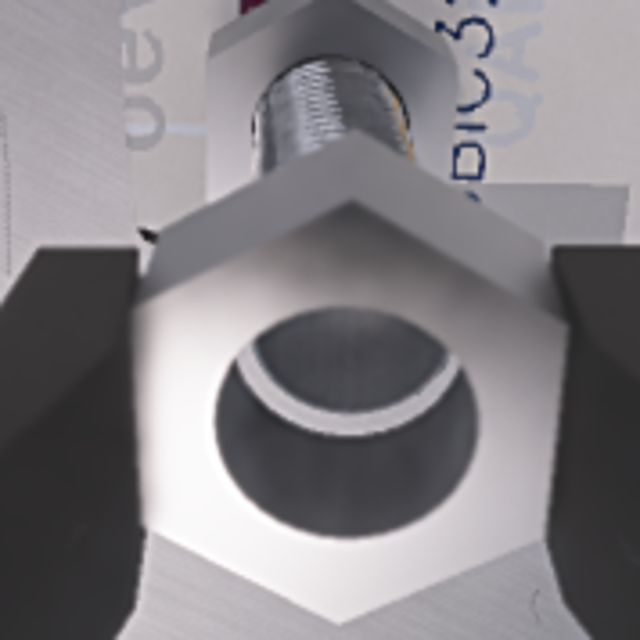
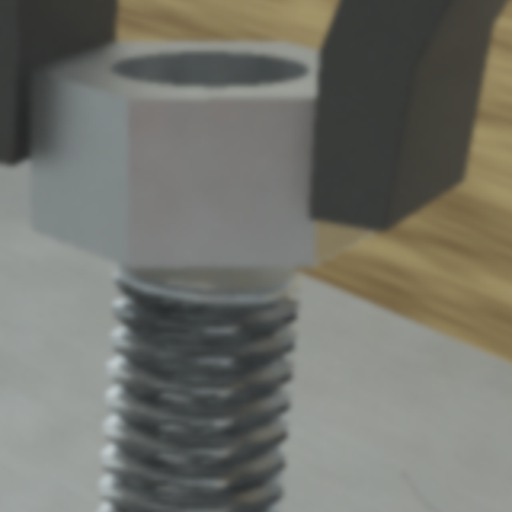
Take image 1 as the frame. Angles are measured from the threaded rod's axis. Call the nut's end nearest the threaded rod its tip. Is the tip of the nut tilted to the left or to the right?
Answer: The tip is tilted to the right.

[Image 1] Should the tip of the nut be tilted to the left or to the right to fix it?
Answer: The tip should be tilted to the left.

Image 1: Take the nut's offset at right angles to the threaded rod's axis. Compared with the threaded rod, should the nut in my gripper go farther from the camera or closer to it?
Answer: It should go farther from the camera.
